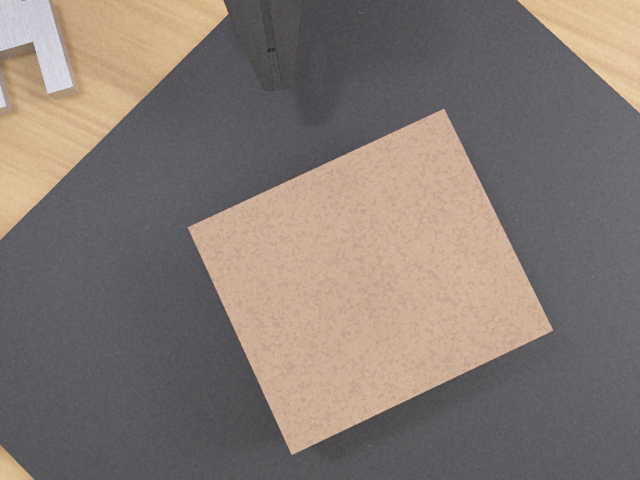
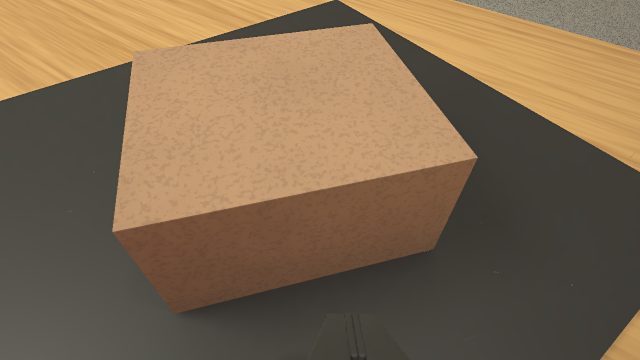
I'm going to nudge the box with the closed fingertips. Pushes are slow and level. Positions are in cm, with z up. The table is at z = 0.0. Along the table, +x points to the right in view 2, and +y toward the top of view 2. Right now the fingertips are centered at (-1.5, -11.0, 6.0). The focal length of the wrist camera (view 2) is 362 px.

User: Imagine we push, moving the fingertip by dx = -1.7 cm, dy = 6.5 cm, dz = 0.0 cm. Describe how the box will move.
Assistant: It slides along with almost no turn.

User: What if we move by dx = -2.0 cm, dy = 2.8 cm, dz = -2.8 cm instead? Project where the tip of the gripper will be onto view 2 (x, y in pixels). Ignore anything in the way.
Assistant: (290, 275)

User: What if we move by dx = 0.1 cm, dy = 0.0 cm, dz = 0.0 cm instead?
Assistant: (353, 321)

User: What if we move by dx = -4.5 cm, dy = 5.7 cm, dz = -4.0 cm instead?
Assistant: (242, 229)

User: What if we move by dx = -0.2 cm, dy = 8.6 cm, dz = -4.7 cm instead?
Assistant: (331, 192)

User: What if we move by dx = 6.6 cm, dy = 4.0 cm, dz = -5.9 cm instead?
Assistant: (473, 281)

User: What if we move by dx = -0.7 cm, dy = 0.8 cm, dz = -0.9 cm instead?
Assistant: (325, 305)
